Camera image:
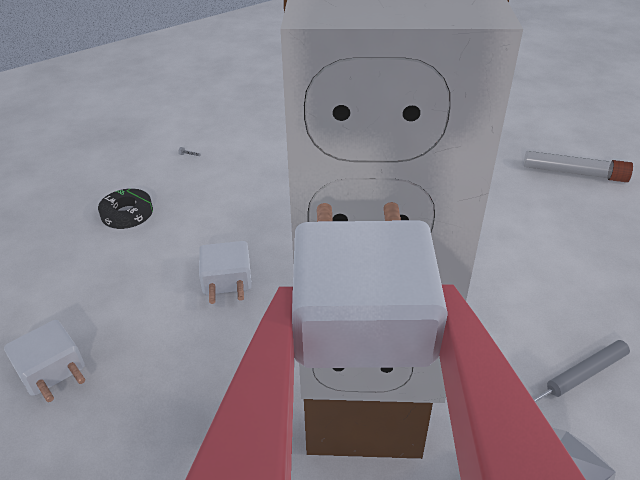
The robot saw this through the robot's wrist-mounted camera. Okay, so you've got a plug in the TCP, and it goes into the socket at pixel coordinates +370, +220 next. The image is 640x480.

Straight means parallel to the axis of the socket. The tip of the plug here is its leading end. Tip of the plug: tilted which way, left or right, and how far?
2° to the left
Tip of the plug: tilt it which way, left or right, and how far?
2° to the right
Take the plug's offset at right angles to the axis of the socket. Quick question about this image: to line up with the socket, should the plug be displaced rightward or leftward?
It should be displaced rightward.
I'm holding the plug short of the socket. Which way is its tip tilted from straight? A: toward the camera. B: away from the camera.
A
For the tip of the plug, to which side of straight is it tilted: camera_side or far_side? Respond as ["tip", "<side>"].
["tip", "camera_side"]
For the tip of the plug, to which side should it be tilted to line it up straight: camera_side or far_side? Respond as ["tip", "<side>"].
["tip", "far_side"]
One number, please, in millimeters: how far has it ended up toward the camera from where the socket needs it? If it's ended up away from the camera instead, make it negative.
+13 mm
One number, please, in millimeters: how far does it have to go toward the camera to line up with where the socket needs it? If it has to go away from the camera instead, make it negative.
-13 mm
